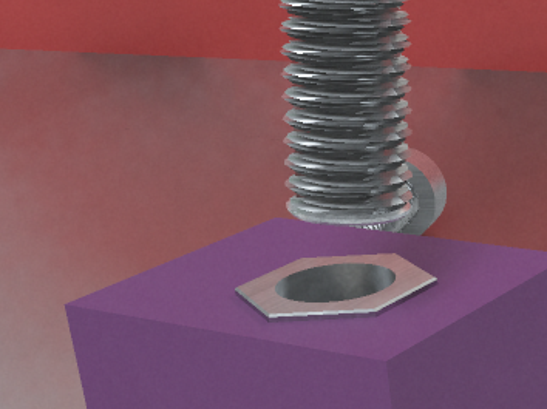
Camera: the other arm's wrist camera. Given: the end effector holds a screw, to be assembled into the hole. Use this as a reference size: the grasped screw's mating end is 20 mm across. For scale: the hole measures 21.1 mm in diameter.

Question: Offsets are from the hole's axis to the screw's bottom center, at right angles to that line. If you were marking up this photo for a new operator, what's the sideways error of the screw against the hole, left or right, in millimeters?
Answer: Right, 3.8 mm

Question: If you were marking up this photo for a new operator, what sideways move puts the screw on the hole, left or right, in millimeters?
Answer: Left, 3.8 mm

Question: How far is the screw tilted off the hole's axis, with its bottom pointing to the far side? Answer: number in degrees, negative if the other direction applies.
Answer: -1

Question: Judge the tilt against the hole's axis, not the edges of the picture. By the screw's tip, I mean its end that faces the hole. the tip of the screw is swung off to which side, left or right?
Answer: left

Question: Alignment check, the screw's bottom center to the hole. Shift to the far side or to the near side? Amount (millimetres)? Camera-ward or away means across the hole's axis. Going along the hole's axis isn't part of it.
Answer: 20.1 mm to the far side

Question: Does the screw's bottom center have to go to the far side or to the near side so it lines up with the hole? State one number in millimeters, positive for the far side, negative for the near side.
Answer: 20.1

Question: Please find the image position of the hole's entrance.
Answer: (335, 282)

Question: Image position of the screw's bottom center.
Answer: (349, 211)

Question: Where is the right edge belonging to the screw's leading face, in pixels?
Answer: (406, 211)

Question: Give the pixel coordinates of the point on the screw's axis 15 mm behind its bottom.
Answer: (347, 116)

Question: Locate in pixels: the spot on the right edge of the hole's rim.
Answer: (395, 275)

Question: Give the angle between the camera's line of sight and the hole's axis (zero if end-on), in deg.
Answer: 72

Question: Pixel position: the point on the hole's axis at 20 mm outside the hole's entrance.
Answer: (320, 169)

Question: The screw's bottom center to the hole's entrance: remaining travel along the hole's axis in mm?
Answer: 17.8 mm

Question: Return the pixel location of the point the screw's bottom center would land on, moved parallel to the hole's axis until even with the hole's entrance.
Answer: (363, 317)

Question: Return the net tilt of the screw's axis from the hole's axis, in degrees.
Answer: 6
